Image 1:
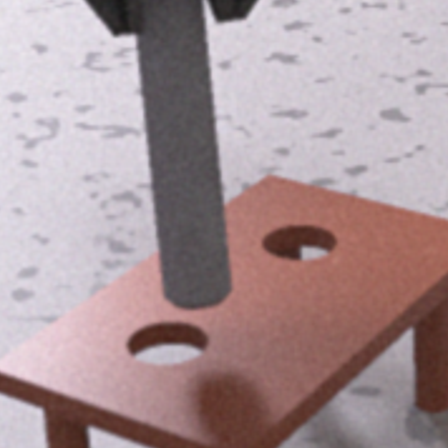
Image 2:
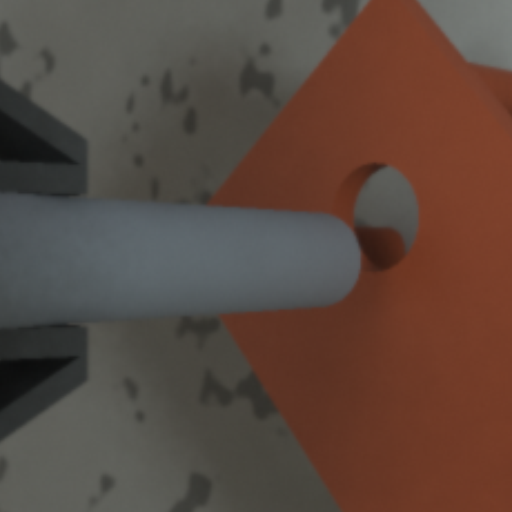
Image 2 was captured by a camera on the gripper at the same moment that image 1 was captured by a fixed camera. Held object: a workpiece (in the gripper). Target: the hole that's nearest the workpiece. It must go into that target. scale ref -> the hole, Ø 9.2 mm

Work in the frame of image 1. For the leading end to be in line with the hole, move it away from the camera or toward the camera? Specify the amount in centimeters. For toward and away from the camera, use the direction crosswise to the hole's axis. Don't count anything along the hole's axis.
0.1 cm away

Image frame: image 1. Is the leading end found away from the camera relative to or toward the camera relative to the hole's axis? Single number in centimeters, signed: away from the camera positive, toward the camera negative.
-0.1

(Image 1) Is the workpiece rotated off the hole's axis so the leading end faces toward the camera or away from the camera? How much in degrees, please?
12 degrees toward

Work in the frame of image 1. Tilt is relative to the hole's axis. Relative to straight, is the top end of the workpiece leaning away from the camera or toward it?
It leans 12 degrees away from the camera.

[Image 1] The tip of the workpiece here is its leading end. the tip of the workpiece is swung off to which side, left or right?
right

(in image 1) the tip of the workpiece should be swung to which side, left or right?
left
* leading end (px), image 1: (198, 301)
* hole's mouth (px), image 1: (167, 342)
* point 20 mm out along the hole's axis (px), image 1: (156, 181)
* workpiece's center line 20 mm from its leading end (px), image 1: (180, 125)
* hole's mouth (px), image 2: (373, 217)
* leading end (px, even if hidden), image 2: (324, 259)
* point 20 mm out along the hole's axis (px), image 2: (209, 210)
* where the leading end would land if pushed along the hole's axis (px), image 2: (362, 259)
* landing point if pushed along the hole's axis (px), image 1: (201, 342)
